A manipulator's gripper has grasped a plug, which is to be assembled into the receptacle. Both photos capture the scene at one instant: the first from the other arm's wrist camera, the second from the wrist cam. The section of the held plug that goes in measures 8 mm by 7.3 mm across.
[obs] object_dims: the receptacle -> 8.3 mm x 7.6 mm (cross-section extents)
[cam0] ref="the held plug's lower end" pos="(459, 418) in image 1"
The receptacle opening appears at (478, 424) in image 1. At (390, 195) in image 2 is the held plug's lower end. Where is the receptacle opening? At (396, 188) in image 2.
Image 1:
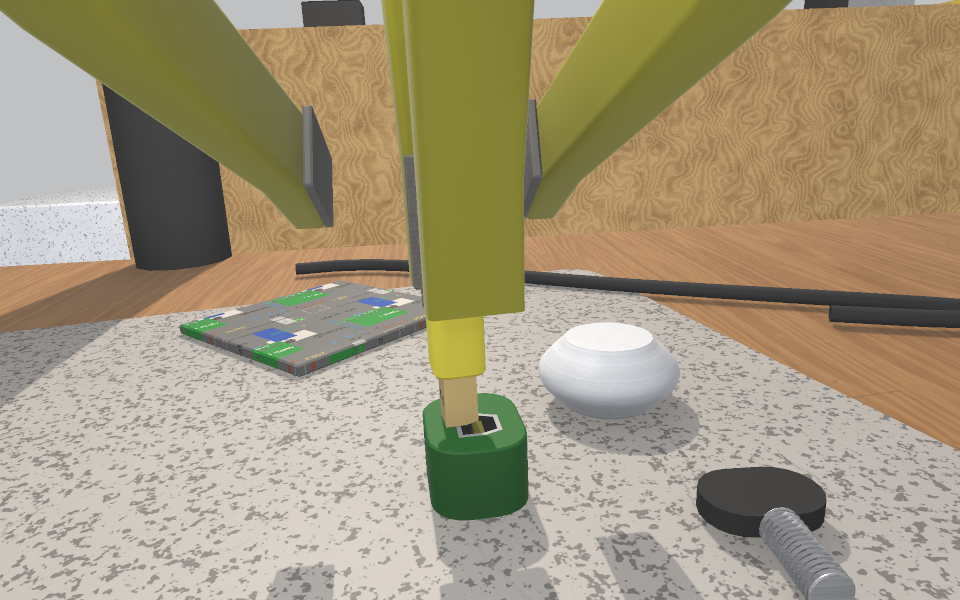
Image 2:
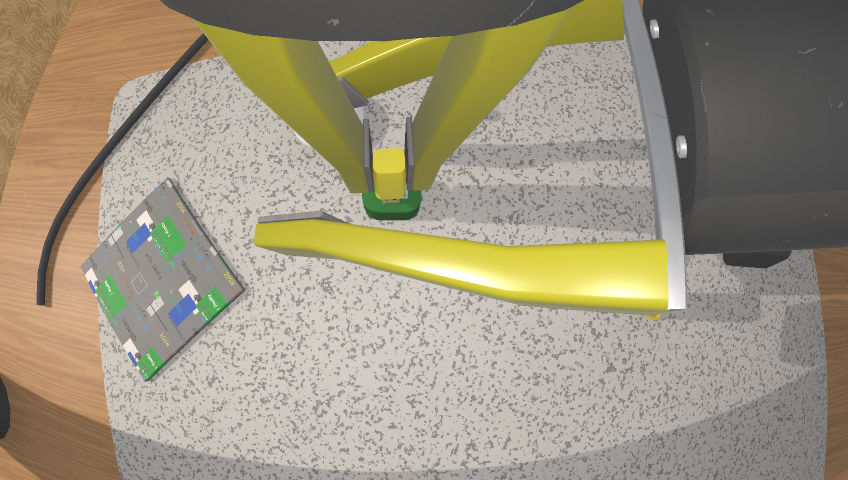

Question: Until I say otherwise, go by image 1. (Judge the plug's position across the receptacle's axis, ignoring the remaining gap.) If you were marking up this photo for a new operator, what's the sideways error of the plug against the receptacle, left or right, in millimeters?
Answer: Left, 3.9 mm

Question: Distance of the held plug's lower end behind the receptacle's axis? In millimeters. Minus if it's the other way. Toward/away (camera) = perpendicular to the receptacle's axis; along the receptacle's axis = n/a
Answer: 2.6

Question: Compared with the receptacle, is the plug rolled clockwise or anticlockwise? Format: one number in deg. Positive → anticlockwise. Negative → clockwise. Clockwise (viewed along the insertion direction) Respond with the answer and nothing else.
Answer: 4
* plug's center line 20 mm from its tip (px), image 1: (454, 332)
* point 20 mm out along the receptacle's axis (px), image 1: (473, 337)
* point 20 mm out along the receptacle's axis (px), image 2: (397, 174)
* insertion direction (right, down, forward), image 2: [-0.06, 0.20, 0.98]
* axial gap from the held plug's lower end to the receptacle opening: 0.4 mm
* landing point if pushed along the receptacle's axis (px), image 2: (390, 196)
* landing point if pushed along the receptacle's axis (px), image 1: (459, 420)
